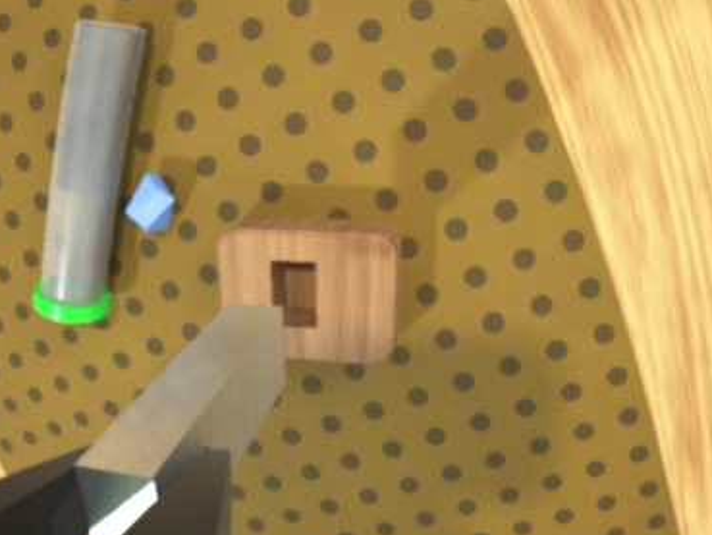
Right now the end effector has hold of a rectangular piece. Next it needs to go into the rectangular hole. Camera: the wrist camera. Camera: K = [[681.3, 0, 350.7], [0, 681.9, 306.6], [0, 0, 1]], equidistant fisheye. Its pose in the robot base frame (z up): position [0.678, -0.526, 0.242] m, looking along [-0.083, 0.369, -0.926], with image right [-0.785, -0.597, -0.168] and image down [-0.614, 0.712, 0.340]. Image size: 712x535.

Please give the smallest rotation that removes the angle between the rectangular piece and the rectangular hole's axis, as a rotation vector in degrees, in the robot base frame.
[0, 0, 0]
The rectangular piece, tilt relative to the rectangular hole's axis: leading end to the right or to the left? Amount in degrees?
right, 0.1°
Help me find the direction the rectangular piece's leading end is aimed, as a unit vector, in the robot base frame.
[0.00, 0.00, -1.00]
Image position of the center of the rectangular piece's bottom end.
(257, 343)
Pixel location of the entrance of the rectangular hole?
(293, 294)
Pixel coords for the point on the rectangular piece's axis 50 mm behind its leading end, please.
(192, 430)
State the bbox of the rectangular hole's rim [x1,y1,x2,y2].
[269, 260, 317, 328]
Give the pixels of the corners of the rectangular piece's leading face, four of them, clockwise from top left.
(228, 303), (282, 306), (285, 382), (234, 378)
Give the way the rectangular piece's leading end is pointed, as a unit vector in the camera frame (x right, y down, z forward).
[0.17, -0.34, 0.93]
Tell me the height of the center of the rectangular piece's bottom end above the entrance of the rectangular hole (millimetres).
42.3 mm
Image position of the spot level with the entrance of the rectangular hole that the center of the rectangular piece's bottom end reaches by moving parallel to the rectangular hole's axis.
(293, 295)
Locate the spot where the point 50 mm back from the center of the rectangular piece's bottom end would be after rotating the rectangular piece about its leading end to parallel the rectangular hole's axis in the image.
(192, 430)
